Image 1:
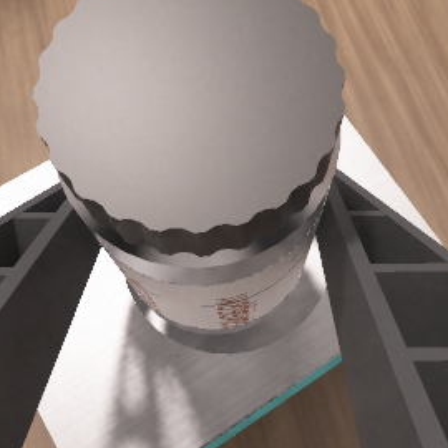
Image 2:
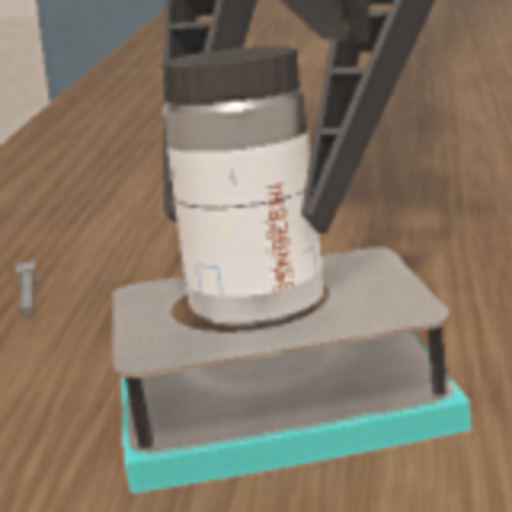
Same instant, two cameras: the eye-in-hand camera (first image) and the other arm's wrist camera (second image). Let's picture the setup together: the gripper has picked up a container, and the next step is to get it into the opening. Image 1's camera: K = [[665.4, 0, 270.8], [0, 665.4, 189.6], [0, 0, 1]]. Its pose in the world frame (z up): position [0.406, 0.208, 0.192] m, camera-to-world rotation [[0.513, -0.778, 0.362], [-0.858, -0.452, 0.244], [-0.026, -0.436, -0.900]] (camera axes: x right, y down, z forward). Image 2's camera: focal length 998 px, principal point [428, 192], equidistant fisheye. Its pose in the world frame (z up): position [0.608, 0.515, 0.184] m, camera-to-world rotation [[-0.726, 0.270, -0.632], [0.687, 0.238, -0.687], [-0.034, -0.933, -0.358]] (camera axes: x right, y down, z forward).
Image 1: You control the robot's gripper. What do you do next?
It's lined up and straight, so guide it straight in.
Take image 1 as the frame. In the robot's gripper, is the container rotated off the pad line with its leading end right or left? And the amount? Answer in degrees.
0.1 degrees right
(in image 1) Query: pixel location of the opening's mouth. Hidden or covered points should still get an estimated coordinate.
[228, 246]
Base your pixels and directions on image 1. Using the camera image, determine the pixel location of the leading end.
[216, 245]
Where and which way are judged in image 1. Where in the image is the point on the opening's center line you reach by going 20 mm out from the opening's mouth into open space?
[225, 222]
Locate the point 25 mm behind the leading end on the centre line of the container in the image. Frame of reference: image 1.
[211, 214]
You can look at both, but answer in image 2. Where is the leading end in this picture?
[257, 301]
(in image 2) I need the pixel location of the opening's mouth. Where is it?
[249, 301]
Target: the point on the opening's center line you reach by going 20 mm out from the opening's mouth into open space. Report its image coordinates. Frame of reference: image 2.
[242, 245]
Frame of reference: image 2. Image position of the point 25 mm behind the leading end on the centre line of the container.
[248, 230]
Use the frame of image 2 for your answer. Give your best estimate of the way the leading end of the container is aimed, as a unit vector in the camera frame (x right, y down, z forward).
[0.07, 0.96, 0.26]
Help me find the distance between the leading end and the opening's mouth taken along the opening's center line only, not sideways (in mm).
0.2
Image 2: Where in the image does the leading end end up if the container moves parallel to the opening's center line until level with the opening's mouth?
[257, 301]
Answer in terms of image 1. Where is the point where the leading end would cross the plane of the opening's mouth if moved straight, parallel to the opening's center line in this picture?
[216, 245]
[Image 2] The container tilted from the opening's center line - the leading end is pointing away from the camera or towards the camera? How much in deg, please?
0.1 degrees away
